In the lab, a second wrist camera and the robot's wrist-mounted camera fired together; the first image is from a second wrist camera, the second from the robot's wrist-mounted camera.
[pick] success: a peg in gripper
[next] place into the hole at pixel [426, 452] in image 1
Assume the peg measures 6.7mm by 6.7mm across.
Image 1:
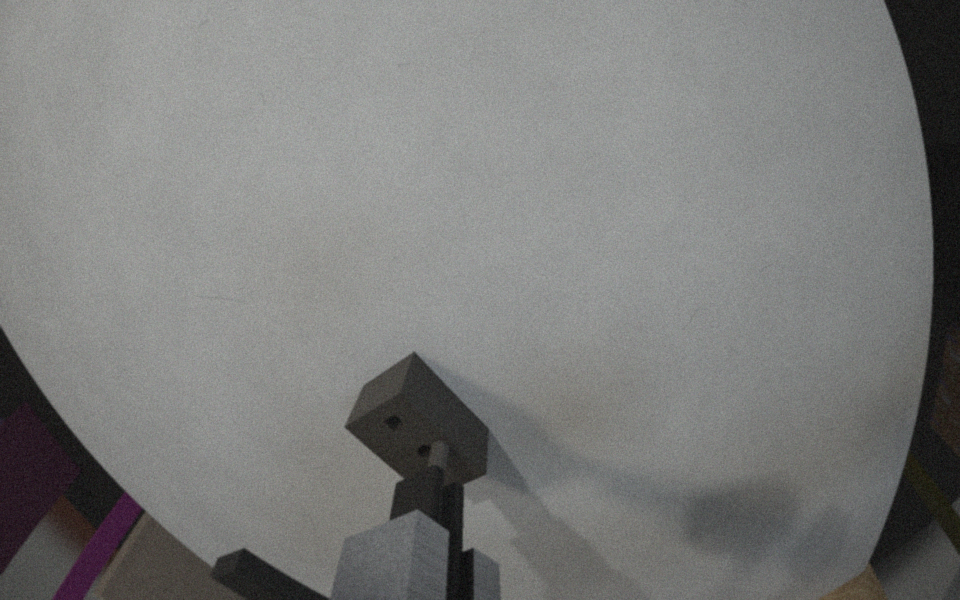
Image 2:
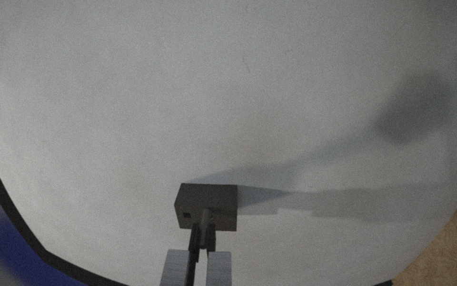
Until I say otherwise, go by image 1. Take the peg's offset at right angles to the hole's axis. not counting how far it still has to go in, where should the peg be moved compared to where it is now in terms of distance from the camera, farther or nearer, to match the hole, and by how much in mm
farther, 6 mm

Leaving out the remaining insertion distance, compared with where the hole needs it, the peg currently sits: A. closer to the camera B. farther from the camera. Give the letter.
A

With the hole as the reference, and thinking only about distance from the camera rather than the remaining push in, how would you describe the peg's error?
Closer to the camera than the target

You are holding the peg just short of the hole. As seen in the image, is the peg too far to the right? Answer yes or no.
Yes

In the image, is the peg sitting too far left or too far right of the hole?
Right

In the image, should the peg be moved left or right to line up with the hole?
Left
